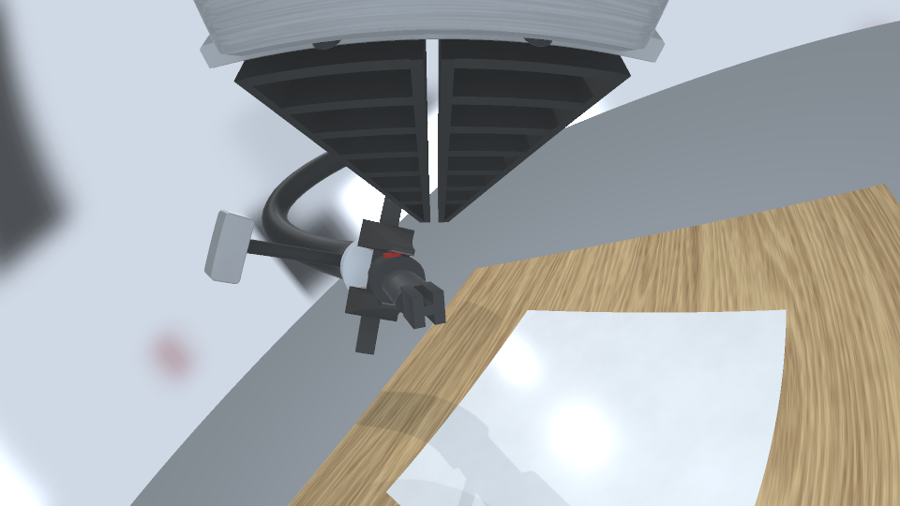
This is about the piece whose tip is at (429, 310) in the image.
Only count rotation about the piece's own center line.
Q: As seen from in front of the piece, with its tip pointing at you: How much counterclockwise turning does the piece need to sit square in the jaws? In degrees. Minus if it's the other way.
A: -19
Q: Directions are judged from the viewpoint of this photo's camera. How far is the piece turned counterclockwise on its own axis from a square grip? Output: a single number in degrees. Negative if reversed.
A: 19
